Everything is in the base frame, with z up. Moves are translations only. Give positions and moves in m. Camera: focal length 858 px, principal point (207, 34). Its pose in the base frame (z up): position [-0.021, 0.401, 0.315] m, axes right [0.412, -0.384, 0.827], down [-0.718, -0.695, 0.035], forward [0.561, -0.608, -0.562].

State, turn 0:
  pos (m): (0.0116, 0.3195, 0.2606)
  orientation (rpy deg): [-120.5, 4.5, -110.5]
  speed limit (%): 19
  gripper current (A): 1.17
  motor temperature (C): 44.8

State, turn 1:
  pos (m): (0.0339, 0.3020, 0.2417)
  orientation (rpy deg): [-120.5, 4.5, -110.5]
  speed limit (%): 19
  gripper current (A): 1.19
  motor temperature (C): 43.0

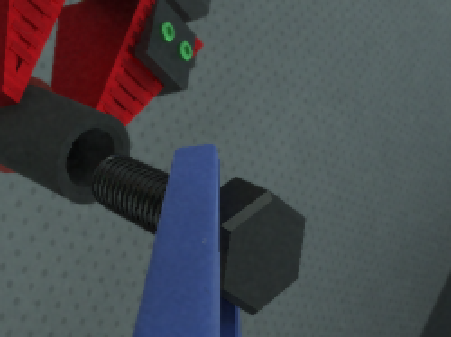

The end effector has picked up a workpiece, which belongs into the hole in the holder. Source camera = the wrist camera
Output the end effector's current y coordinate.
0.3020
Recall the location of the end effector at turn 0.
(0.0116, 0.3195, 0.2606)
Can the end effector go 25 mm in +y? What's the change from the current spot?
(0.0000, 0.0250, 0.0000)
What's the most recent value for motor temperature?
43.0 C
